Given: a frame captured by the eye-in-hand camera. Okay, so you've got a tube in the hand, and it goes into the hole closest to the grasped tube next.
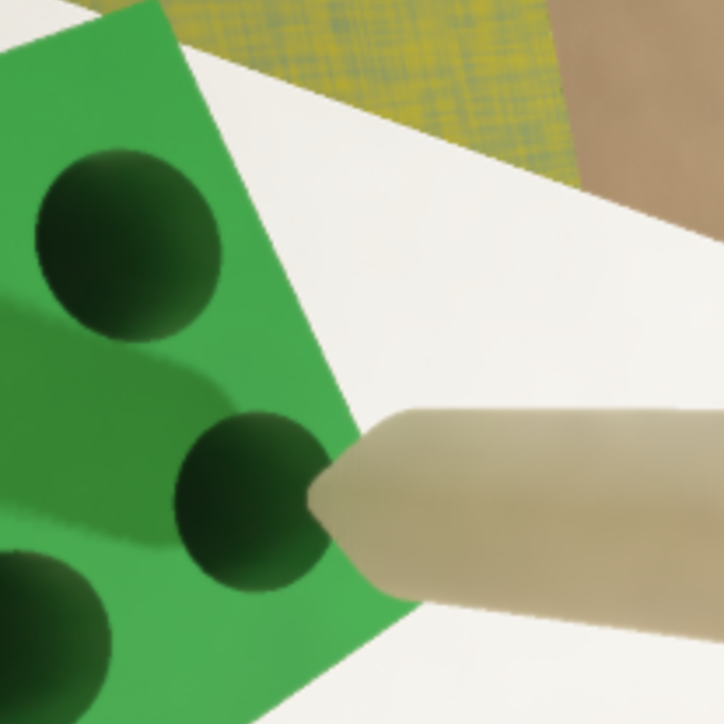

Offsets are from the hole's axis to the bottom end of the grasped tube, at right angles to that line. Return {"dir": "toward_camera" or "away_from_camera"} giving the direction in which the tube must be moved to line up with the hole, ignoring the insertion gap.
{"dir": "toward_camera"}

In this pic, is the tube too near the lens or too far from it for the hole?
Too far

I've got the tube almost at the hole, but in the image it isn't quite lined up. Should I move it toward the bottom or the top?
bottom

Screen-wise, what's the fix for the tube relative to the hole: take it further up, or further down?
Take it further down on the screen.

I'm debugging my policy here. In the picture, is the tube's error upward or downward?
Upward
